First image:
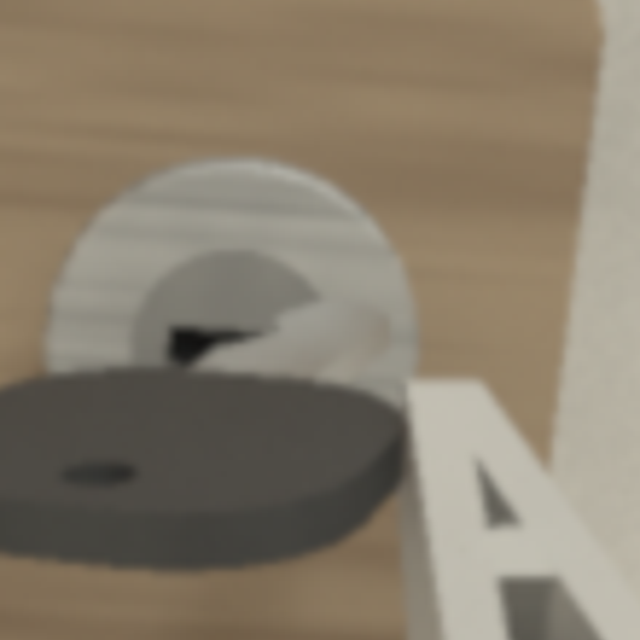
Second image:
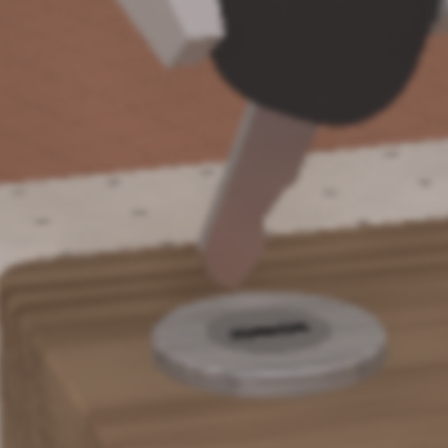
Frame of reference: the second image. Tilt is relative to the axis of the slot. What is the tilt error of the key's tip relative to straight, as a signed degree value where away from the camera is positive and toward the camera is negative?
-10°

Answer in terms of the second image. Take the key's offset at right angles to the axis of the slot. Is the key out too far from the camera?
No

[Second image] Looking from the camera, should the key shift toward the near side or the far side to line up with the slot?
Far side

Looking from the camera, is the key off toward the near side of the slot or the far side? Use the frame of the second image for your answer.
Near side

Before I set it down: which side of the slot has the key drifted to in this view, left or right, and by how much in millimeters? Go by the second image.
Left, 5.1 millimeters

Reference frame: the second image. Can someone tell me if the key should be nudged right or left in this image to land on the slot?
It should be nudged right.

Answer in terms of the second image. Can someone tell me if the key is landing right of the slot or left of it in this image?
It's landing left of it.

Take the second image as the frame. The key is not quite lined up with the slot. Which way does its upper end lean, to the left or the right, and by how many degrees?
To the right, 21°

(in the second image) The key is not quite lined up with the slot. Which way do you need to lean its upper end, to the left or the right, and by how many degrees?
To the left, 21°
